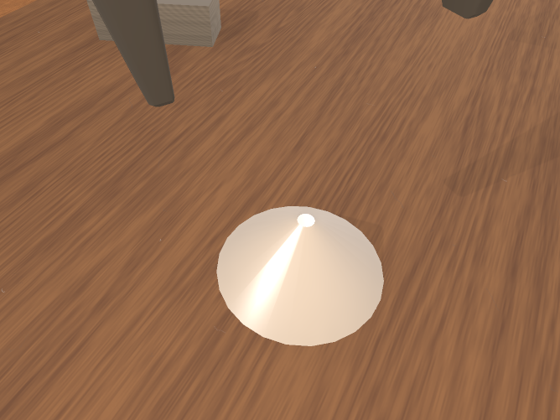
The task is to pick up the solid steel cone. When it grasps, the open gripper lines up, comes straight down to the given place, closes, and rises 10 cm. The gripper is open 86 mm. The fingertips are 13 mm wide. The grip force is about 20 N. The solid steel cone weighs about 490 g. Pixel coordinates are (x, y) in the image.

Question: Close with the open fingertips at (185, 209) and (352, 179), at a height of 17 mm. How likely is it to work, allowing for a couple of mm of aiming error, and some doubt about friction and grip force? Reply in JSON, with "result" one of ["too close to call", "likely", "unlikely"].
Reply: {"result": "unlikely"}
